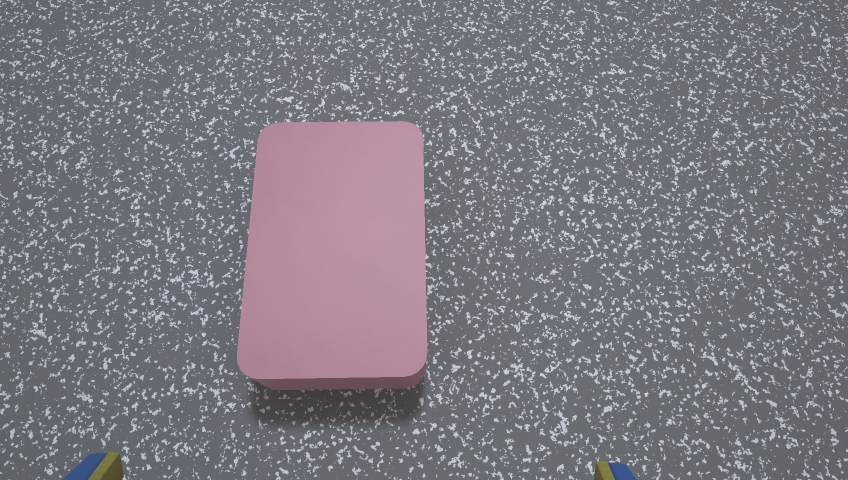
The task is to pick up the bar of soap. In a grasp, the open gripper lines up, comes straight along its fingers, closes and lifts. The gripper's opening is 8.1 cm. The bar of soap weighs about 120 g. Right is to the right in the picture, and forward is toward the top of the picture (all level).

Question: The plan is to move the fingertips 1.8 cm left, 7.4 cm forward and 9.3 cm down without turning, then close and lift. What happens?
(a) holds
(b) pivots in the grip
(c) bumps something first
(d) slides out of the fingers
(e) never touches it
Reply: a

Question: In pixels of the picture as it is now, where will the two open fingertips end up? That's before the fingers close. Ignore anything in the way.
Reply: (228, 247) and (451, 252)

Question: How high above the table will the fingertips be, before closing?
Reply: 1.2 cm
